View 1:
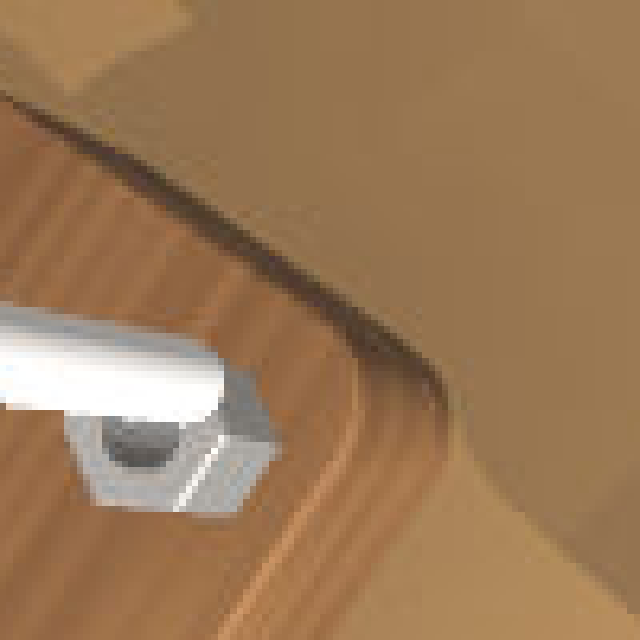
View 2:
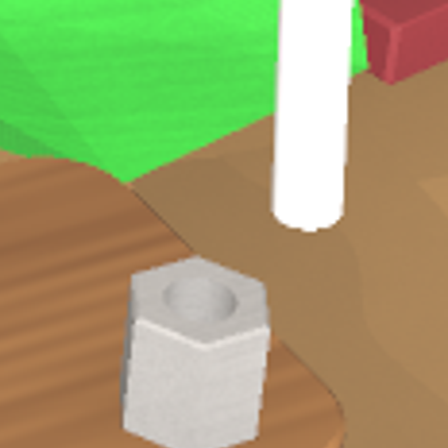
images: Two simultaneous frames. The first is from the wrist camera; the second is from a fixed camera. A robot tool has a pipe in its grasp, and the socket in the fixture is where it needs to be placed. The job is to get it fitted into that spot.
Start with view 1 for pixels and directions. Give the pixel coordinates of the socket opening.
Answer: [142, 428]
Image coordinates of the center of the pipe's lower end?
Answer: [184, 381]
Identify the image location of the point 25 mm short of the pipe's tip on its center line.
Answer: [18, 355]
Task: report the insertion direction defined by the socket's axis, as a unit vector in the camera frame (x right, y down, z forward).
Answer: [0.29, 0.14, 0.95]
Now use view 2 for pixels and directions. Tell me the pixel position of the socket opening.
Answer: [200, 299]
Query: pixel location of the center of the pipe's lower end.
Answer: [306, 208]
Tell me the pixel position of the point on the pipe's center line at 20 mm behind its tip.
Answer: [314, 23]
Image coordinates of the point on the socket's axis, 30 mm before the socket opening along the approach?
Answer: [233, 32]
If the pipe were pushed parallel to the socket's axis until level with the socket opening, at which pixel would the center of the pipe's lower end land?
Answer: [292, 313]
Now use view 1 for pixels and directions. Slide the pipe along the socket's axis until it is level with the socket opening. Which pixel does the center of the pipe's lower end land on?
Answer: [238, 394]
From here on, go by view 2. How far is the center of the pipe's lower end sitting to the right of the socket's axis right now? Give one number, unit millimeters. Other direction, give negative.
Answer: 8.2
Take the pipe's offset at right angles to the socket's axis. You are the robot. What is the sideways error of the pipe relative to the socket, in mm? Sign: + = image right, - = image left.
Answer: +8.2 mm
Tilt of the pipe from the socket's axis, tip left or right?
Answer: Right
